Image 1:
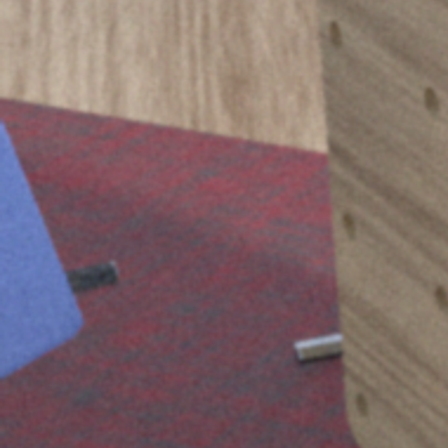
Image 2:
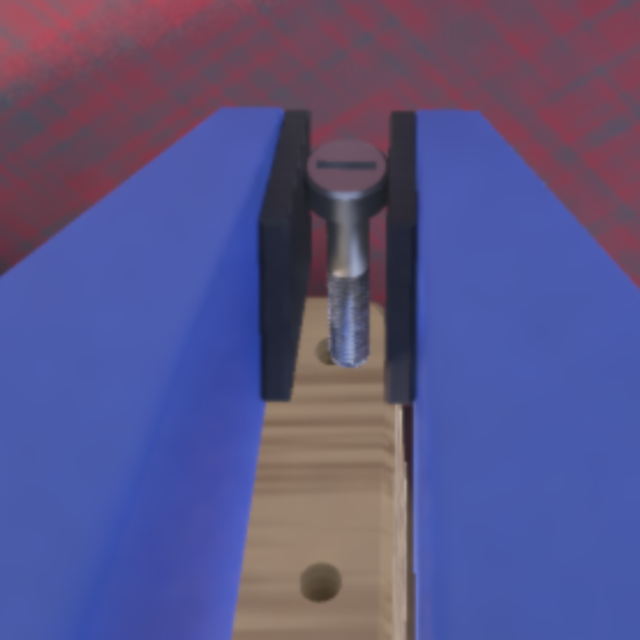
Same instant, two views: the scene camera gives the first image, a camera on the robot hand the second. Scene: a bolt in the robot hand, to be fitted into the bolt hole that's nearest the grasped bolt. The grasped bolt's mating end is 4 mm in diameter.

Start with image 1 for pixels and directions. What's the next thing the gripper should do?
Tilt the bolt's back end 3.0° toward the camera, pivoting on its tip. Shift the bolt 0.6 mm down in the image and 5.9 mm toward the camera. Then push it straight in.

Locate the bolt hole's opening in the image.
(349, 227)

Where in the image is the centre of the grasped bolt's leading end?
(115, 273)

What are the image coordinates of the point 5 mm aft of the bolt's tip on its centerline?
(82, 279)

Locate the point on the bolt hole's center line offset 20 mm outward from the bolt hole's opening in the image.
(231, 252)

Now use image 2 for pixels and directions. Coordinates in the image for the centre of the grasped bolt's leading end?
(349, 352)

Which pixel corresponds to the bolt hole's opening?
(320, 582)

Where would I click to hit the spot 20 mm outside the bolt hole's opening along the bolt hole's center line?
(305, 474)

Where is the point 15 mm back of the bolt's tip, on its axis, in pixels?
(347, 242)

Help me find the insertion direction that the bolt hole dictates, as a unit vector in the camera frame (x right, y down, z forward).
[0.05, 0.79, 0.61]

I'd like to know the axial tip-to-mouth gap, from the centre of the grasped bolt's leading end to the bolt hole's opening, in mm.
36.7 mm

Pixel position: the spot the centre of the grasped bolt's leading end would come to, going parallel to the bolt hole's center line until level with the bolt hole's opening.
(370, 566)

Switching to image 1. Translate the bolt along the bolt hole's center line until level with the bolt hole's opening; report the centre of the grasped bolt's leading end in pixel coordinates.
(335, 226)

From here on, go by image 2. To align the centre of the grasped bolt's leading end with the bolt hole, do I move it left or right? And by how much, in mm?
left, 5.8 mm

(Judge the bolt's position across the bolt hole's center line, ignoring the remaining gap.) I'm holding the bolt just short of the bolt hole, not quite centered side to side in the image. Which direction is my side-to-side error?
Rightward.
